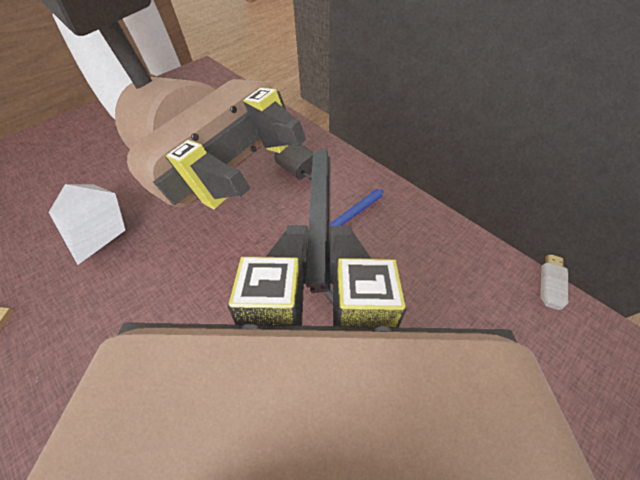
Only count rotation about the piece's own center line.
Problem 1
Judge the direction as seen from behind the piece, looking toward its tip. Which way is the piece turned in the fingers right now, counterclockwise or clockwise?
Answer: counterclockwise
